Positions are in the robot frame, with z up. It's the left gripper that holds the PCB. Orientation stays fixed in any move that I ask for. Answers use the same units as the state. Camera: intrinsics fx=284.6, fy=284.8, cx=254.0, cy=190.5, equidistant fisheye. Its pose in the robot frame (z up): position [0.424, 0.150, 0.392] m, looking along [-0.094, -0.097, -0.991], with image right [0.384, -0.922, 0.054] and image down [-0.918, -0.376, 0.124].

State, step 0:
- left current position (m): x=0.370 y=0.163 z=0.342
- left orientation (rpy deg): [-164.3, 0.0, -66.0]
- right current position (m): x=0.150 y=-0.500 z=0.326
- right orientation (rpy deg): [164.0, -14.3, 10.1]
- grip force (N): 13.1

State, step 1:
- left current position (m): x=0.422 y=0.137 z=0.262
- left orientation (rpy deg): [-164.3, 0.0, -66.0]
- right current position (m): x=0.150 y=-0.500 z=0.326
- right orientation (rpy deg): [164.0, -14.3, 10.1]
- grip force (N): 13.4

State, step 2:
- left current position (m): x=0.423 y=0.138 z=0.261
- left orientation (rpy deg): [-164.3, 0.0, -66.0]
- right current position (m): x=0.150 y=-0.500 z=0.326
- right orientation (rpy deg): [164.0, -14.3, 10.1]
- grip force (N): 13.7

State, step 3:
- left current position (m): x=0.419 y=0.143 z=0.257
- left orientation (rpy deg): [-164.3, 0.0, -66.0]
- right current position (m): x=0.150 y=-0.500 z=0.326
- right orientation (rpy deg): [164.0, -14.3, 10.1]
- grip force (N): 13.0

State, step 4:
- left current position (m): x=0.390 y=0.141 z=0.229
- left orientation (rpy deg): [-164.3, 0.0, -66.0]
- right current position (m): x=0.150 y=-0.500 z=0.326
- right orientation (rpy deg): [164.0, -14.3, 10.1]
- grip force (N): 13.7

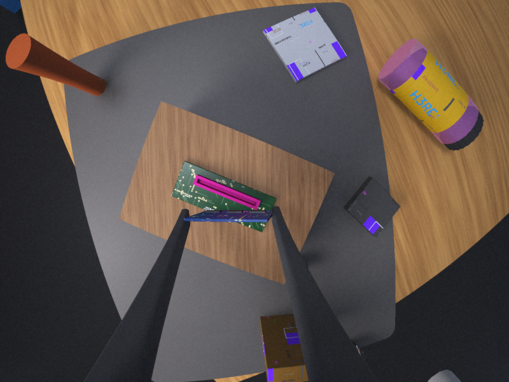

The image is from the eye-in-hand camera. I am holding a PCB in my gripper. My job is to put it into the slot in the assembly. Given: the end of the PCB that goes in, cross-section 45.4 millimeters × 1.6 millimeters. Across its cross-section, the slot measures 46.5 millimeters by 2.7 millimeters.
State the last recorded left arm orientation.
[-164.3, 0.0, -66.0]
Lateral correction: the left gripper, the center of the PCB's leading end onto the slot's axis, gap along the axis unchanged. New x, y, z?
x=0.395 y=0.154 z=0.229
